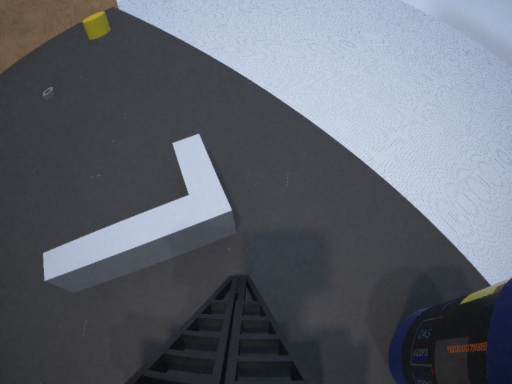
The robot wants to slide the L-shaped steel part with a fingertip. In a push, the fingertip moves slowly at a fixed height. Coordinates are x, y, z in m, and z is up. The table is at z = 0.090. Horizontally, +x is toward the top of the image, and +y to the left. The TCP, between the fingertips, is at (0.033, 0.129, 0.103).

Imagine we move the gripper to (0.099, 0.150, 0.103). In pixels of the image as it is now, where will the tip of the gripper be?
(209, 173)

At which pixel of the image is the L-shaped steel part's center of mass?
(151, 226)

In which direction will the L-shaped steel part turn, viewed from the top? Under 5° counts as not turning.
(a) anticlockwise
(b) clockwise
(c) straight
a

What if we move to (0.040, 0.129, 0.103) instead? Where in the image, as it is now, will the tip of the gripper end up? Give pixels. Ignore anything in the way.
(240, 266)

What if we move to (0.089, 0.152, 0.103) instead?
(205, 187)
